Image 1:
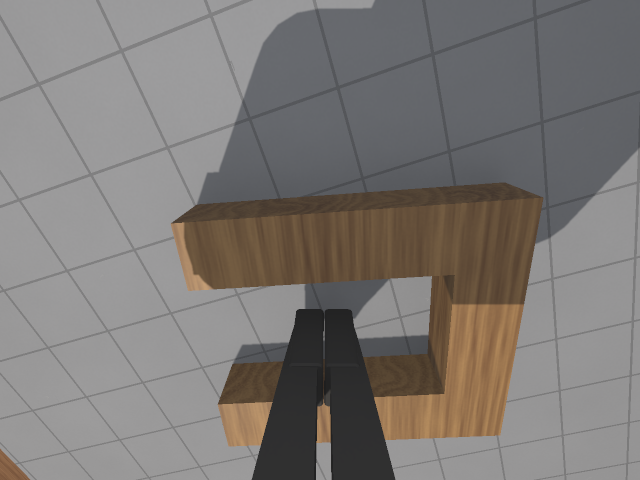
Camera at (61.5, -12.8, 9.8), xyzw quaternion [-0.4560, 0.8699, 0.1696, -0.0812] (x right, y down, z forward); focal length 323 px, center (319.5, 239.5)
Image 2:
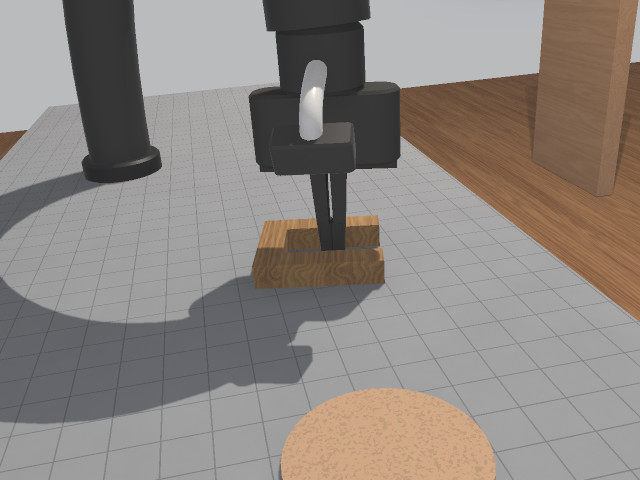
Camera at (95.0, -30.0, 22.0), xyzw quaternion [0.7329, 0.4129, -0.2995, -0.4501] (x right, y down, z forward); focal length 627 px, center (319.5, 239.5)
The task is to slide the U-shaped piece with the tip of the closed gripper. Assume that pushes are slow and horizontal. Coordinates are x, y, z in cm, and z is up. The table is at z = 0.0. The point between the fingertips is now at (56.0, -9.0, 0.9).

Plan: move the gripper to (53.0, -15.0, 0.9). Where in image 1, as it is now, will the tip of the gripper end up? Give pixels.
(531, 303)

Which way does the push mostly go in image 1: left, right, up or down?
right

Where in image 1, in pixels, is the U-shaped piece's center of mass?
(376, 324)

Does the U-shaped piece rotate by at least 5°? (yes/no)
no
